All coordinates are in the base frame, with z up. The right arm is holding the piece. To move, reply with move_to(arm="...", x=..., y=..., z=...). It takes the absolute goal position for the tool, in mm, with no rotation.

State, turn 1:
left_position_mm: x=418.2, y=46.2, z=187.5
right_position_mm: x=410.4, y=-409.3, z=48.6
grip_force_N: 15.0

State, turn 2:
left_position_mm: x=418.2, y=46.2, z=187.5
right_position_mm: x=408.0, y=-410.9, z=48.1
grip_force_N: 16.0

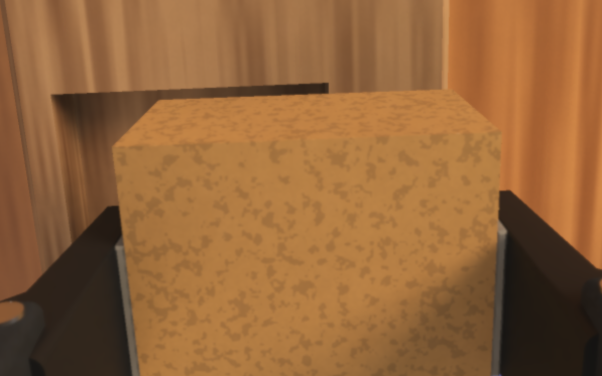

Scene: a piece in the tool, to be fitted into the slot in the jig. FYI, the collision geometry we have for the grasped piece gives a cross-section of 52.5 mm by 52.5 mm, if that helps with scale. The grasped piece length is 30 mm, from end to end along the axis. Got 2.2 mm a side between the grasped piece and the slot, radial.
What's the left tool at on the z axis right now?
187.5 mm

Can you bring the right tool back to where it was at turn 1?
move_to(arm="right", x=410.4, y=-409.3, z=48.6)

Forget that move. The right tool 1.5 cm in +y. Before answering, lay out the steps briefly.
Now at x=408.0, y=-410.9, z=48.1
Move by x=0.0, y=15.0, z=0.0
x: 408.0 + 0.0 = 408.0
y: -410.9 + 15.0 = -395.9
z: 48.1 + 0.0 = 48.1
So: move_to(arm="right", x=408.0, y=-395.9, z=48.1)
